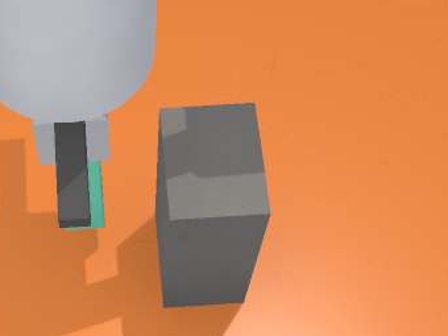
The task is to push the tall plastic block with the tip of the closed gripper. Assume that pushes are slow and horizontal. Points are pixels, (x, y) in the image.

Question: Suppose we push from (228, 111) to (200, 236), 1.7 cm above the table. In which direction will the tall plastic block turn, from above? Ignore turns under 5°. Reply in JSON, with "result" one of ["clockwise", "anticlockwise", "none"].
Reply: {"result": "none"}
